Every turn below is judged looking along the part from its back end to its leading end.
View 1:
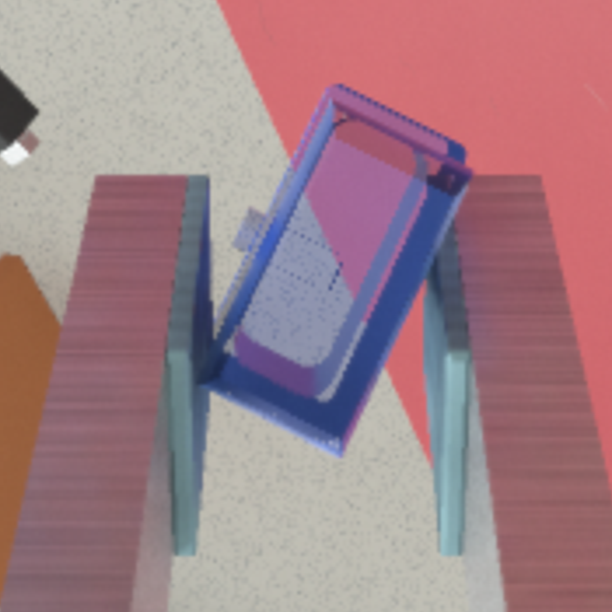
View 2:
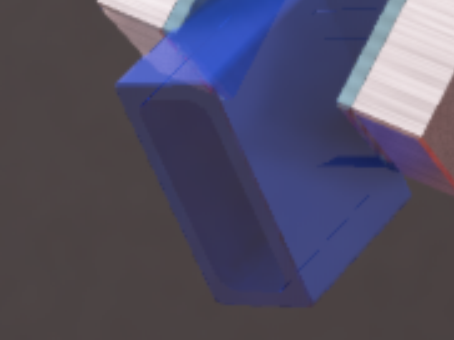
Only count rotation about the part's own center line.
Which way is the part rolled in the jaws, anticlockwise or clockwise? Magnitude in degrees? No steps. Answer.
26 deg clockwise

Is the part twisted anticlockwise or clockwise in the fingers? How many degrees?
26 deg clockwise

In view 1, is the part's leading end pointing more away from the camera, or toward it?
Away
